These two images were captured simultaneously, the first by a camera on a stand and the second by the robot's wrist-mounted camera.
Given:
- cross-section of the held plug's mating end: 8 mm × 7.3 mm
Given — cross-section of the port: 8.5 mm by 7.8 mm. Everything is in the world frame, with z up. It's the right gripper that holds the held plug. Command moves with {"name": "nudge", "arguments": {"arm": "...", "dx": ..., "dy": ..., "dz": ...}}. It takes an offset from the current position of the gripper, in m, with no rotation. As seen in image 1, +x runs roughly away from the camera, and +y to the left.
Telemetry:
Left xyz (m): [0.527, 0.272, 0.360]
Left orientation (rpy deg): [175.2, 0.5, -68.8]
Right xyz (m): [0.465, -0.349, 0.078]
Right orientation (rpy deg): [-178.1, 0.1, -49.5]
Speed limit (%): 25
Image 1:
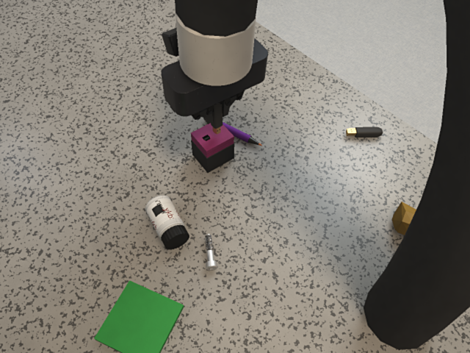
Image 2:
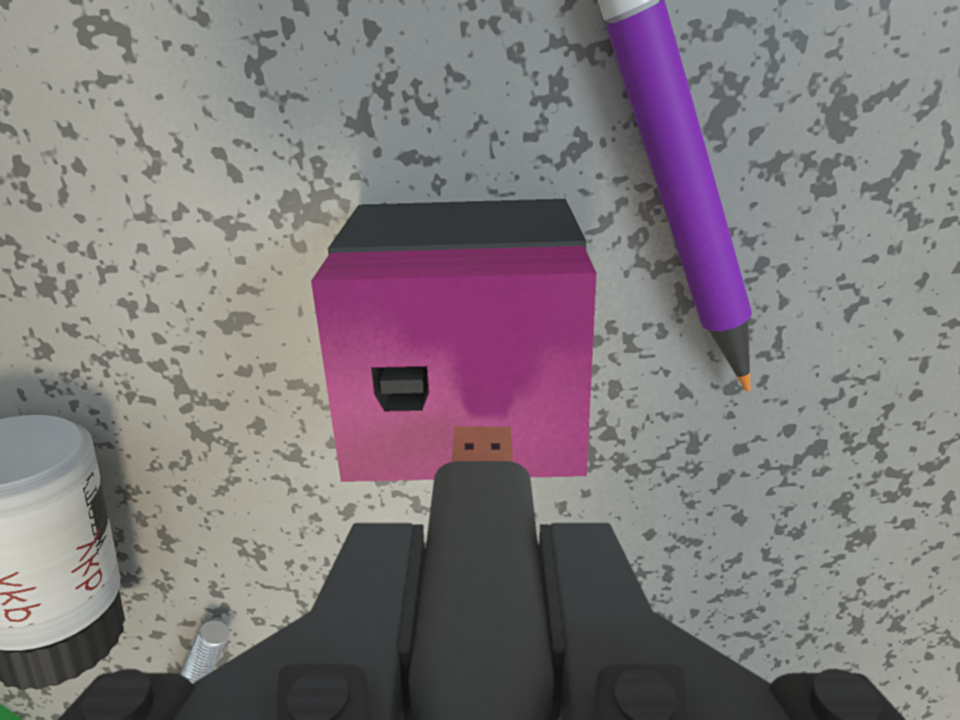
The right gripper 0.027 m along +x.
{"name": "nudge", "arguments": {"arm": "right", "dx": 0.027, "dy": 0.000, "dz": 0.000}}
